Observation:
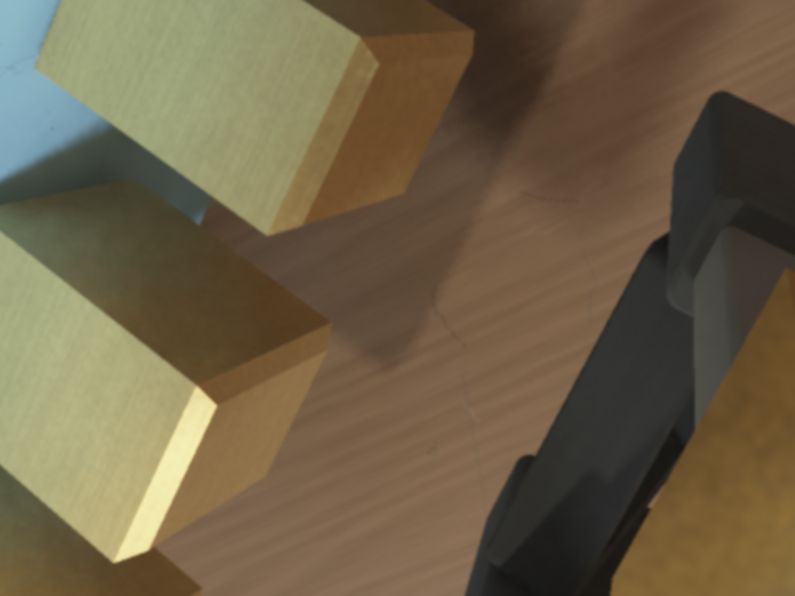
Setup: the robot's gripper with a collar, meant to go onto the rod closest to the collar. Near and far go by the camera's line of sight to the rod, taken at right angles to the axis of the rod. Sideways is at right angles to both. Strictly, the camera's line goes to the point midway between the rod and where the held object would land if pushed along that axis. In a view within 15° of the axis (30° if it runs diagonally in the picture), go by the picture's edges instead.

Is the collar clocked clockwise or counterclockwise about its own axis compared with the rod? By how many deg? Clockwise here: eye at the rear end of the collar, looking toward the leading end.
0.8° counterclockwise
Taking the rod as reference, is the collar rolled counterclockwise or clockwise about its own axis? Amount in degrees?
0.8° counterclockwise
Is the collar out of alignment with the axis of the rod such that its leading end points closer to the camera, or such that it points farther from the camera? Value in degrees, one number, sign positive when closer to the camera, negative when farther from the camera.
-0.5
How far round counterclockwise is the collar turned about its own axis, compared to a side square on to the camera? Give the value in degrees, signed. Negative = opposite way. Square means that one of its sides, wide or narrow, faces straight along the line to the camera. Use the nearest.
26.4
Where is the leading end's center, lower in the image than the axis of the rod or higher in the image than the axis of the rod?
Lower
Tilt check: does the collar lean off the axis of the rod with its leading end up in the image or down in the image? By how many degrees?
0.5° up
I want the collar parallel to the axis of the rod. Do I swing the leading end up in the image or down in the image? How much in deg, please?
0.5° down
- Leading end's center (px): [631, 345]
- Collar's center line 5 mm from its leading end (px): [673, 374]
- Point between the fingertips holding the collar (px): [684, 356]
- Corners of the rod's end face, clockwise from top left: [379, 63], [472, 54], [404, 193], [302, 225]
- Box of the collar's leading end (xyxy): [477, 175, 753, 562]
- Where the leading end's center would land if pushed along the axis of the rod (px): [370, 168]
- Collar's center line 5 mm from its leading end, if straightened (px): [673, 373]
